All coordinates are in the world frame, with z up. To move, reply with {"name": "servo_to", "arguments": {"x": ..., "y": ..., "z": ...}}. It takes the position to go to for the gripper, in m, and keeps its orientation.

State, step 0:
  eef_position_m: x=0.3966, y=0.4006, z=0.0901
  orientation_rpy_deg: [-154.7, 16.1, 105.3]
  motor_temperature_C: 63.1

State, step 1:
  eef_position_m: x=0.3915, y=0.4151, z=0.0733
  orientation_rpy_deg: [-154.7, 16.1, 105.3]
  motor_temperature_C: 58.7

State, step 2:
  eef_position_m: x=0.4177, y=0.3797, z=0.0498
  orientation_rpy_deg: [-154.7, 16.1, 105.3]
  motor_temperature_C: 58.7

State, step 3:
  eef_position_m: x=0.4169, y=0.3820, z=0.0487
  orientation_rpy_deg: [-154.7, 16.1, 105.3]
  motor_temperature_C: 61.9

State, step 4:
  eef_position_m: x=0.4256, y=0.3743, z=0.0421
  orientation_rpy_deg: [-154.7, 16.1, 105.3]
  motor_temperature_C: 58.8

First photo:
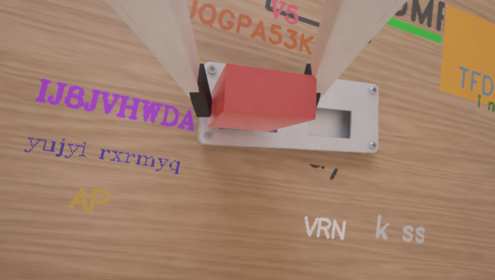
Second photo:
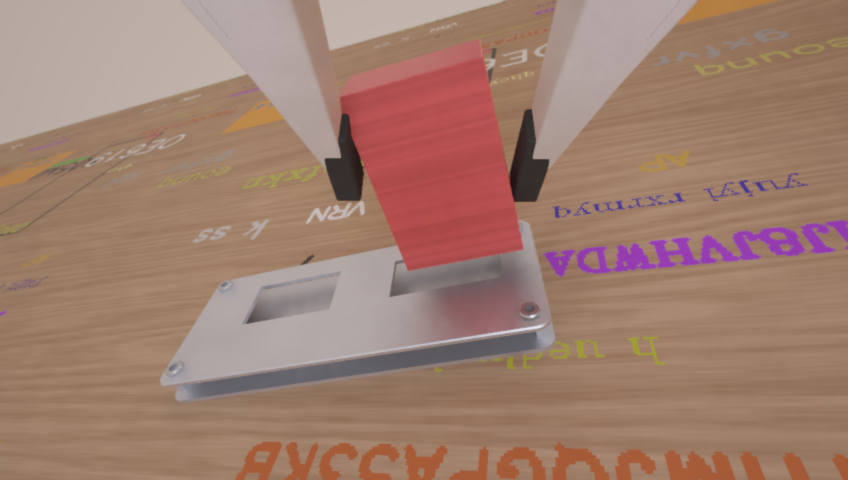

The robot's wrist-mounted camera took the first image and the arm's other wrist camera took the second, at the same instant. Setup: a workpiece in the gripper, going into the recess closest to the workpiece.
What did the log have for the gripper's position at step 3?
x=0.4169, y=0.3820, z=0.0487

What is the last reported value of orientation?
[-154.7, 16.1, 105.3]

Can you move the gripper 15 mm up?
{"name": "servo_to", "arguments": {"x": 0.4256, "y": 0.3743, "z": 0.0571}}
